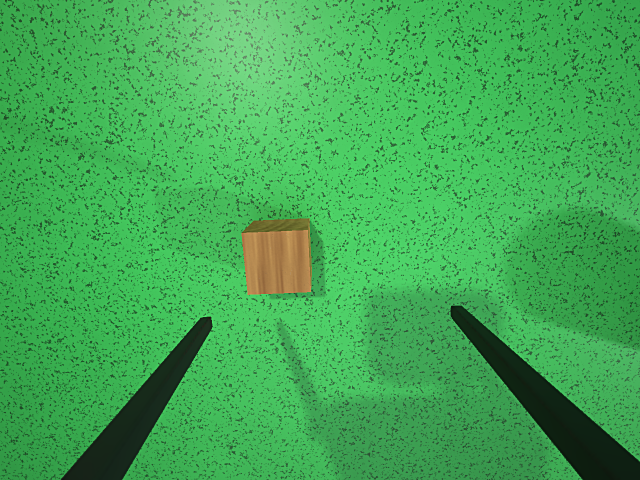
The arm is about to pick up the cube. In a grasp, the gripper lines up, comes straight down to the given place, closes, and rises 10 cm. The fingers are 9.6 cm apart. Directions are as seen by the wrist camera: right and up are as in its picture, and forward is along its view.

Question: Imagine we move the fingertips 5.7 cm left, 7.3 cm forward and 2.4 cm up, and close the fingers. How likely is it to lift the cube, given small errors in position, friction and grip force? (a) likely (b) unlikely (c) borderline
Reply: c
